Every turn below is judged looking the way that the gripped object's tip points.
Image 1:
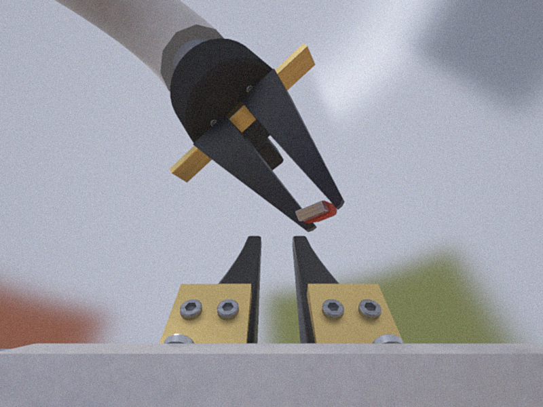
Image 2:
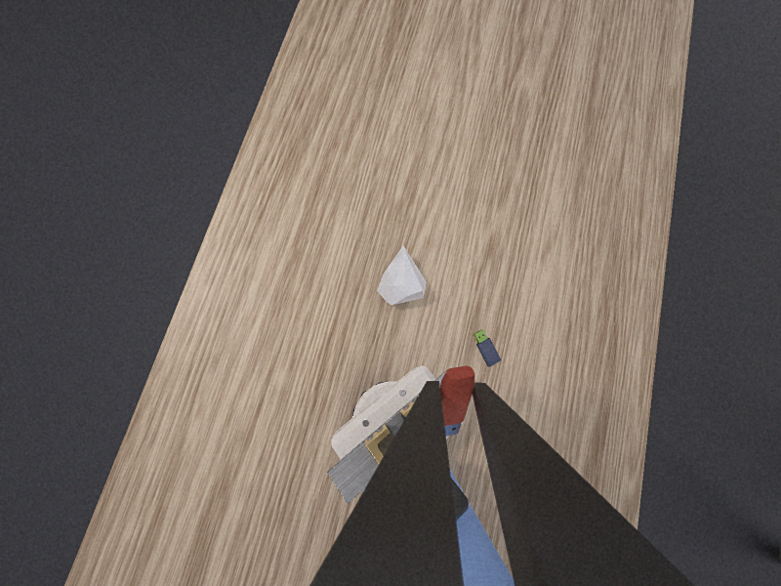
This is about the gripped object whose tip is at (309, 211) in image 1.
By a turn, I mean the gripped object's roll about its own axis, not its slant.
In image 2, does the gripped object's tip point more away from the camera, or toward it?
away
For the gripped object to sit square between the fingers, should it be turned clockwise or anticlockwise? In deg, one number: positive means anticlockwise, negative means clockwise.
-18
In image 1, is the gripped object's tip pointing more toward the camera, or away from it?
toward
